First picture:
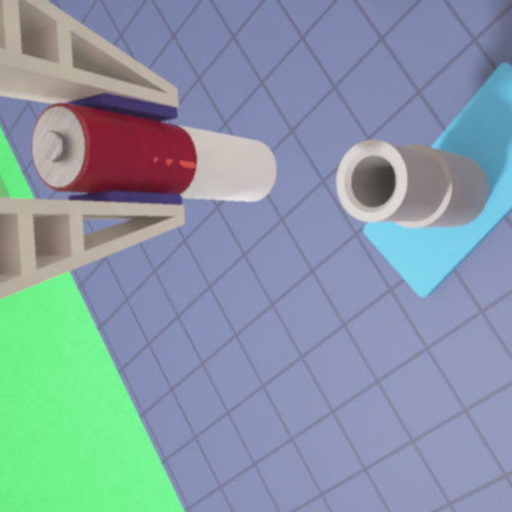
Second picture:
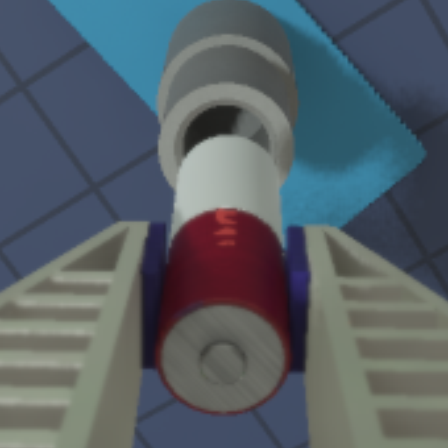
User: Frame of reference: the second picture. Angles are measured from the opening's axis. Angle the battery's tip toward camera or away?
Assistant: away

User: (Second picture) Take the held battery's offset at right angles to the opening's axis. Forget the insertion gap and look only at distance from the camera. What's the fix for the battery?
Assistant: Move it away from the camera.
